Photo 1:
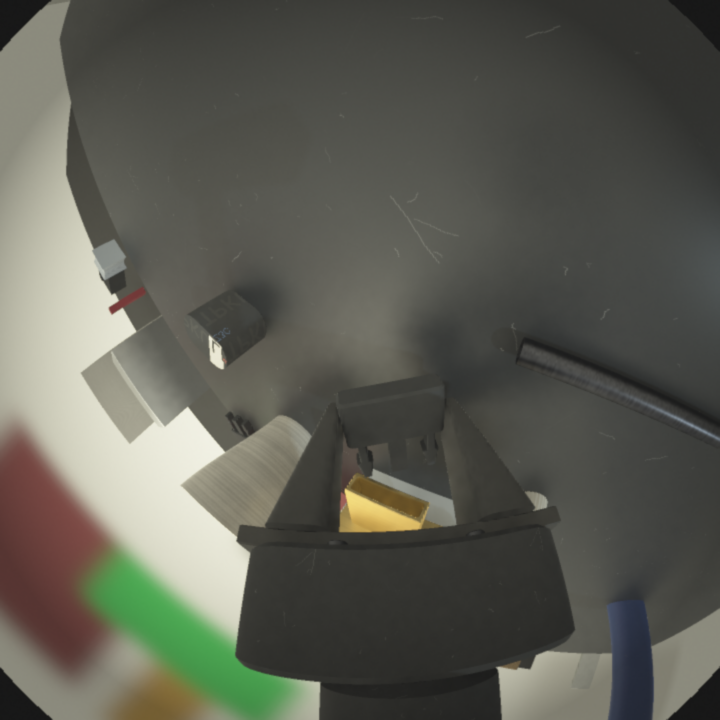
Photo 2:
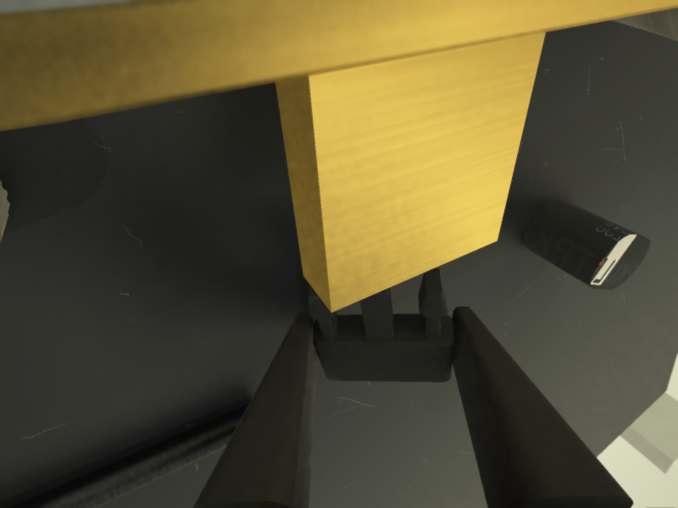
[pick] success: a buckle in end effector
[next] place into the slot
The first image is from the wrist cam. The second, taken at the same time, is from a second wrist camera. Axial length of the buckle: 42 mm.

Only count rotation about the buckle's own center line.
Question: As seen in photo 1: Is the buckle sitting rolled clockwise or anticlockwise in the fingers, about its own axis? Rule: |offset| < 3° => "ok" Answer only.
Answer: Anticlockwise

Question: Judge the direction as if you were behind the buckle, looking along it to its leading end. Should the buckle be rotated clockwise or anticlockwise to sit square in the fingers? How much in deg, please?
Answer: 6° clockwise

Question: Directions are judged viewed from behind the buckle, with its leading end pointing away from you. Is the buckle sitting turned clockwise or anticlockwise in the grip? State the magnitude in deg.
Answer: 6° anticlockwise

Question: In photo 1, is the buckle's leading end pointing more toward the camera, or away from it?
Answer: Away
